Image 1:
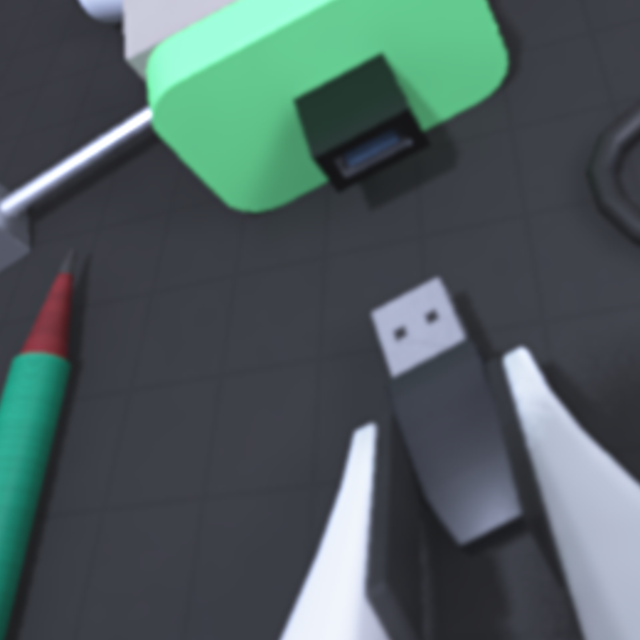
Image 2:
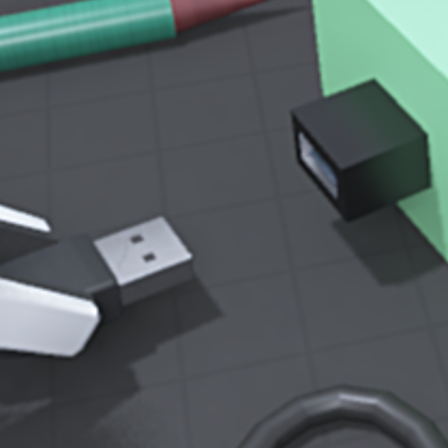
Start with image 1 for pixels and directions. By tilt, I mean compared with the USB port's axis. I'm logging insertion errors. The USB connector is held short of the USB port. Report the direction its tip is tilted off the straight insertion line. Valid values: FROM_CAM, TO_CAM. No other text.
FROM_CAM
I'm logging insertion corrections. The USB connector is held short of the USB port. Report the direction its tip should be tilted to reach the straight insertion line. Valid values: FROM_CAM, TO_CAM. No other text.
TO_CAM
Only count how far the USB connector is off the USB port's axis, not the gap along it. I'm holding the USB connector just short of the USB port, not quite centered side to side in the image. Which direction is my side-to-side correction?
Rightward.
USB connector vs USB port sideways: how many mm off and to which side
3.2 mm, left
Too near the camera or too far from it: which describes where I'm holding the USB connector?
Too far from it.
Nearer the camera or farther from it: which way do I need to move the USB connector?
Nearer the camera.
